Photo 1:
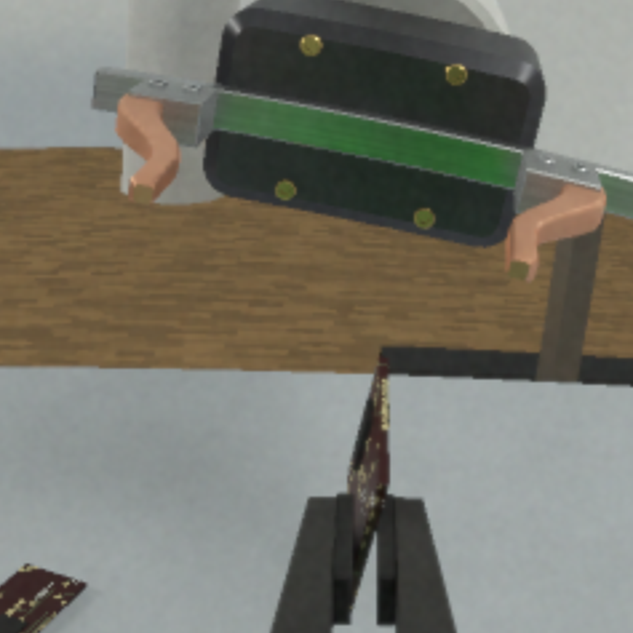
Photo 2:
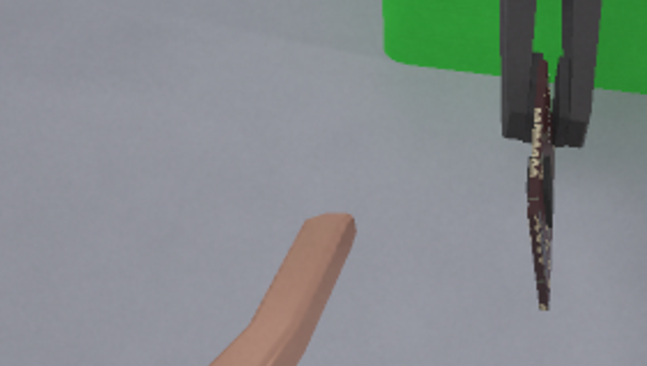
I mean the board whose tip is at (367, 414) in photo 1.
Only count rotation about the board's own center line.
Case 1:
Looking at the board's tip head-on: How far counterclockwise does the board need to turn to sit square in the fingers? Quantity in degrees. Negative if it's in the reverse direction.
-13
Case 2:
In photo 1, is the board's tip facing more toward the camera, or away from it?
Away
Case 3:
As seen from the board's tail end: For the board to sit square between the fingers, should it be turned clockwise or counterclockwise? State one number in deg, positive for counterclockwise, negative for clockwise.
+13
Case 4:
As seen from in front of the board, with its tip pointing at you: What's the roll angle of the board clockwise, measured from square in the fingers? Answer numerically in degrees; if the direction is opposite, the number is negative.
-13
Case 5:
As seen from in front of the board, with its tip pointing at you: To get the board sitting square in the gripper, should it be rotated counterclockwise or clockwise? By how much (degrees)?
13° clockwise
